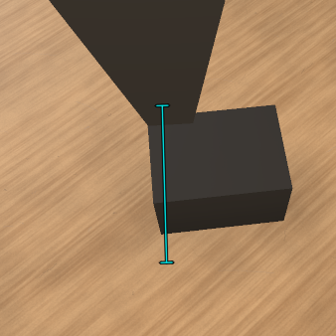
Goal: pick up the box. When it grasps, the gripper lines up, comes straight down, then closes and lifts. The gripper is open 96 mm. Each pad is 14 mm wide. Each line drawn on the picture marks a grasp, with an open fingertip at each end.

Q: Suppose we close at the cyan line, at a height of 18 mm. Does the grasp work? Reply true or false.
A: true
